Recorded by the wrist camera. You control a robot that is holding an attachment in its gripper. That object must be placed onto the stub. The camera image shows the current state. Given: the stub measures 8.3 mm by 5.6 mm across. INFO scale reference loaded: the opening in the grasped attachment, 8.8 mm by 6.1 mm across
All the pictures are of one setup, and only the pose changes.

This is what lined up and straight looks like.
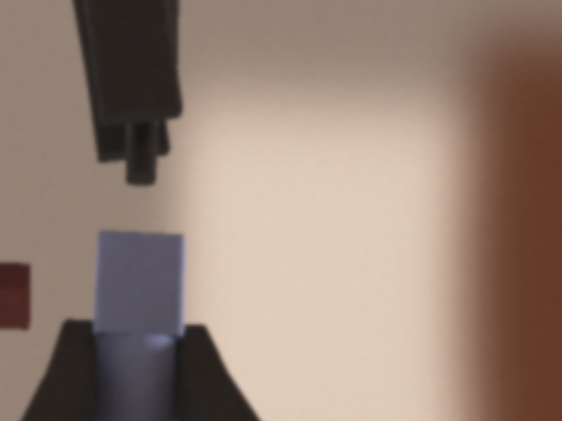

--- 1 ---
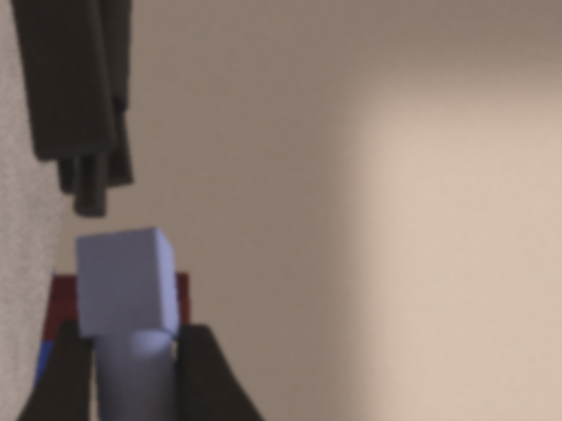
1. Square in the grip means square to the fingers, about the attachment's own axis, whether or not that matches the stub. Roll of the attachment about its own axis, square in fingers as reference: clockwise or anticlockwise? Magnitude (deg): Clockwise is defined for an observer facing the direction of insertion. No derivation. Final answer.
14° anticlockwise
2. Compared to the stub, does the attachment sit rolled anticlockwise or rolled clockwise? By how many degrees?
3° anticlockwise
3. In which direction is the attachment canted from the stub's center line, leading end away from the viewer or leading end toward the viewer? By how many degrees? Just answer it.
1° away
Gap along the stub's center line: 5 mm

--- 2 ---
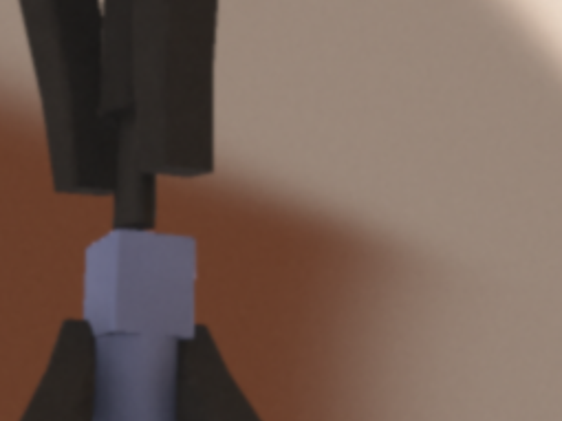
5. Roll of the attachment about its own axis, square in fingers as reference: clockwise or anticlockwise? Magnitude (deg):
17° clockwise
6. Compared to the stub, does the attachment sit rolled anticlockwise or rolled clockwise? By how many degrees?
28° anticlockwise
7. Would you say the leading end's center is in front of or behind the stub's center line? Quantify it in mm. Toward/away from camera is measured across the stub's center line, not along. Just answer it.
2 mm behind
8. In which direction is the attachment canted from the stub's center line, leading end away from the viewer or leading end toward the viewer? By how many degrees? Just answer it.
0°
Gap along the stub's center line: 2 mm

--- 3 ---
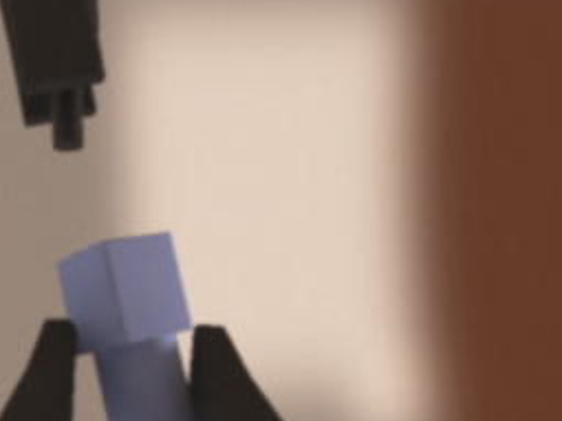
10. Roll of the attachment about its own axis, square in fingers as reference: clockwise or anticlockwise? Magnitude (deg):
29° clockwise
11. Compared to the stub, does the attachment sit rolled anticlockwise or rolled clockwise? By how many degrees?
26° clockwise
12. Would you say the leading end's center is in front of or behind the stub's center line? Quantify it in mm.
1 mm in front
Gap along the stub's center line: 19 mm

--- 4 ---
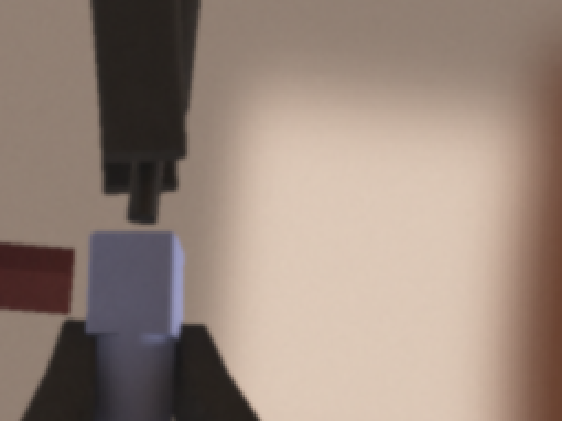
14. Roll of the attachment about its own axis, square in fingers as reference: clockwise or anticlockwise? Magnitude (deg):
12° anticlockwise
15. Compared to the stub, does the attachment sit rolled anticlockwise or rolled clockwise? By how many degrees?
9° anticlockwise
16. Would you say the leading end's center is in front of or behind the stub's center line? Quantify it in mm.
4 mm behind
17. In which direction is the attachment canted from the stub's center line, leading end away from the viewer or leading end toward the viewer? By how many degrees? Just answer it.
1° away
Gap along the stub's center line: 4 mm
